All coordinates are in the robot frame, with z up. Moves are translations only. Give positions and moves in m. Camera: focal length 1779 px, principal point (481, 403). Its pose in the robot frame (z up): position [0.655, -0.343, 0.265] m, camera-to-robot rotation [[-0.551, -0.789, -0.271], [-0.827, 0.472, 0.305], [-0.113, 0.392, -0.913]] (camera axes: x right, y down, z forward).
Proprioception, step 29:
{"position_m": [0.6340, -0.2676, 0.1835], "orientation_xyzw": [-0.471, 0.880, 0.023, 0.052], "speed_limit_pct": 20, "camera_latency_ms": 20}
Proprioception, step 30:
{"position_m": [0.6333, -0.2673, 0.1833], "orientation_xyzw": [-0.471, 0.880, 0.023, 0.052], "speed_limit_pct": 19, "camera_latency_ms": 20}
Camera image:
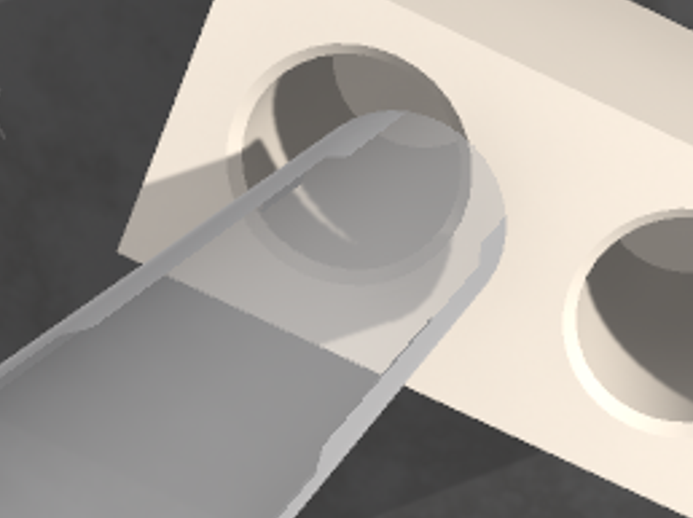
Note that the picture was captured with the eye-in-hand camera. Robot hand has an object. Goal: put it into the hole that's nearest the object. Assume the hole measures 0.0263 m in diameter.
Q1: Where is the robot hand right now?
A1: [0.6333, -0.2673, 0.1833]

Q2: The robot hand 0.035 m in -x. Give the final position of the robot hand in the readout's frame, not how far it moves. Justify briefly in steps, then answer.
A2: Now at [0.6333, -0.2673, 0.1833]
Move by [-0.0350, 0.0000, 0.0000]
x: 0.6333 - 0.0350 = 0.5983
y: -0.2673 + 0.0000 = -0.2673
z: 0.1833 + 0.0000 = 0.1833
Answer: [0.5983, -0.2673, 0.1833]
